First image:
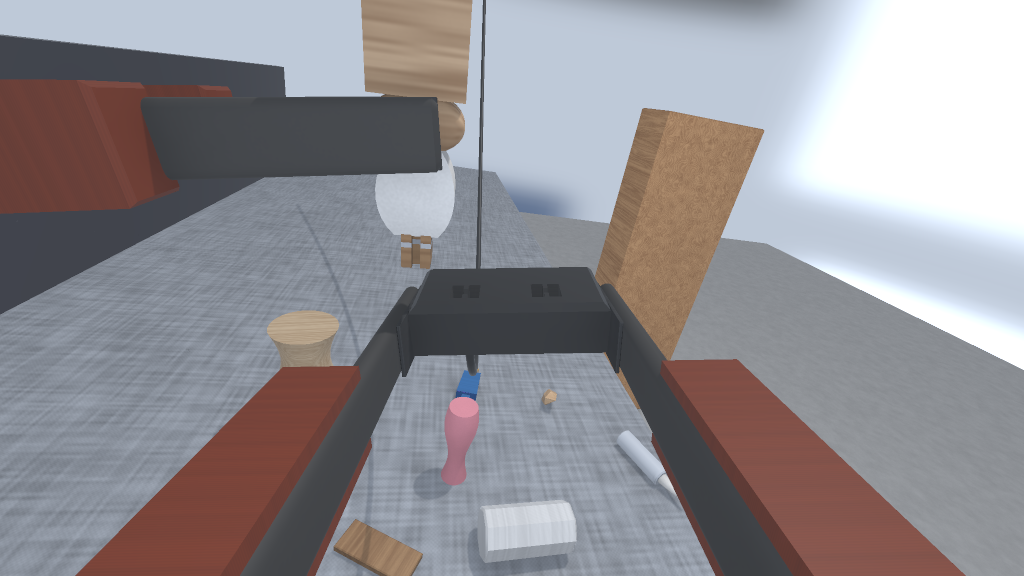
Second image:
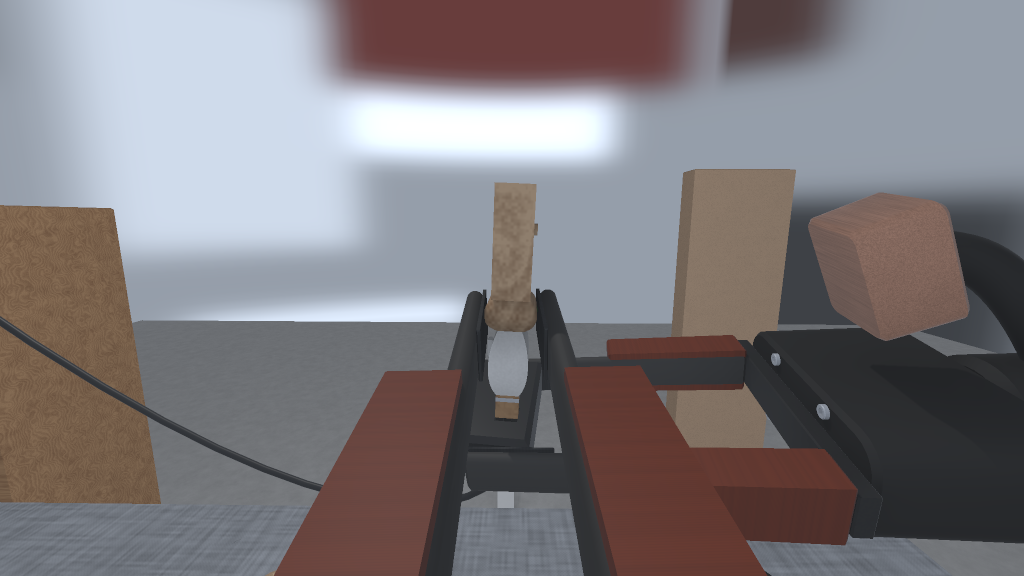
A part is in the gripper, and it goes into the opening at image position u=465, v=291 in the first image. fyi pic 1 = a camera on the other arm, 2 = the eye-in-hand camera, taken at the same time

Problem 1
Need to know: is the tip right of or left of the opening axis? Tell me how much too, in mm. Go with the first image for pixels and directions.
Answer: left, 13 mm
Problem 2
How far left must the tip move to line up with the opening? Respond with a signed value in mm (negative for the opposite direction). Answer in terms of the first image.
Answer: -13
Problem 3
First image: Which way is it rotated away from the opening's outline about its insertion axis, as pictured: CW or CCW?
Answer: CCW
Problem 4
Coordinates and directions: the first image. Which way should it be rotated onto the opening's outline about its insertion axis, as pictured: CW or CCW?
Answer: CW
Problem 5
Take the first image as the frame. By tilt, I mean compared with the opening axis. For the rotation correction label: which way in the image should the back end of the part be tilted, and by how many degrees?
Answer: Left, 7°
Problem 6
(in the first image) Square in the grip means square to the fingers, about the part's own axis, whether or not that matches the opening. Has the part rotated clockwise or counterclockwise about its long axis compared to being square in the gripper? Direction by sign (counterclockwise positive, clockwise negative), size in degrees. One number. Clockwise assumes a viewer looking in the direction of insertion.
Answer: -4
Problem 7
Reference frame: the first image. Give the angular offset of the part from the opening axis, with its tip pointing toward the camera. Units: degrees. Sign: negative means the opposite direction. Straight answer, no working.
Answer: -4
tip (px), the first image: (417, 262)
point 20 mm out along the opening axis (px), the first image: (460, 227)
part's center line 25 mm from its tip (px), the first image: (418, 173)
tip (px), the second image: (507, 412)
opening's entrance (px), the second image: (507, 414)
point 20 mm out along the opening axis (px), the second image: (505, 369)
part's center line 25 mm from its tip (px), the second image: (510, 345)
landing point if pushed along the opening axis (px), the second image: (507, 437)
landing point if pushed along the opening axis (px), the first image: (421, 295)
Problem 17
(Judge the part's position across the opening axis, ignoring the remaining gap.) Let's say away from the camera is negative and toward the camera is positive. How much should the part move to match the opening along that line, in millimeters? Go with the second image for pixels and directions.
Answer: -13 mm
